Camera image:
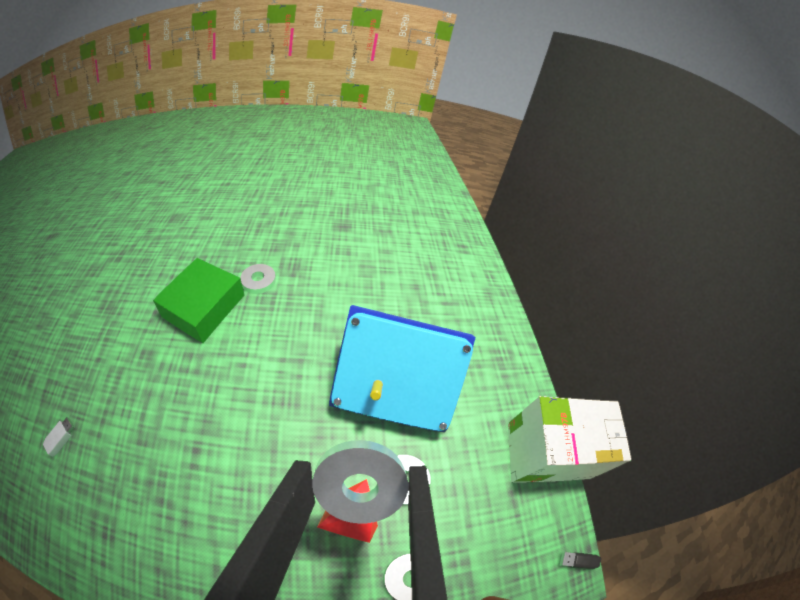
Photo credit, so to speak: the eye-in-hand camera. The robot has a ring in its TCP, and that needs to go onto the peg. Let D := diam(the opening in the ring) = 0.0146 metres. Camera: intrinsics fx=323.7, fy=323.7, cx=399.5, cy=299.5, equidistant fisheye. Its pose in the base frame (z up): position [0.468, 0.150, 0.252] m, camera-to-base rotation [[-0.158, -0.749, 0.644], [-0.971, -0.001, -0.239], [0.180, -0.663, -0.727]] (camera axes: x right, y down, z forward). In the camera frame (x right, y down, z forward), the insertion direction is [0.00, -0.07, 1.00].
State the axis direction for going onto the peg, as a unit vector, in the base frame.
[0.70, -0.24, -0.68]
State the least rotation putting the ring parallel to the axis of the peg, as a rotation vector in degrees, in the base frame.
[-4, -3, -3]
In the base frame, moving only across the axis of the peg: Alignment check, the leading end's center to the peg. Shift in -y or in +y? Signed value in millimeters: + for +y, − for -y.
-0.1
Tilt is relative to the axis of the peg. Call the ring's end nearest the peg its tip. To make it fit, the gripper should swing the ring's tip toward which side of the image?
Right
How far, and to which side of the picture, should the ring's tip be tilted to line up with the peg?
5° to the right
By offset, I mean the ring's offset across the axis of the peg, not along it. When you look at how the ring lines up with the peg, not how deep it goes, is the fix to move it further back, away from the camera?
No
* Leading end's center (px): (360, 479)
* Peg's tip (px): (375, 396)
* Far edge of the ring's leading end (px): (354, 512)
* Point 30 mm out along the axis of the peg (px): (371, 414)
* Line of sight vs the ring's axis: 33°
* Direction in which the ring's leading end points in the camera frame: [-0.10, -0.02, 1.00]
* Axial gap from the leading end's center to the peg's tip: 88.3 mm
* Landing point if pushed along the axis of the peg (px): (375, 402)
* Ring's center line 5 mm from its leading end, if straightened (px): (359, 486)
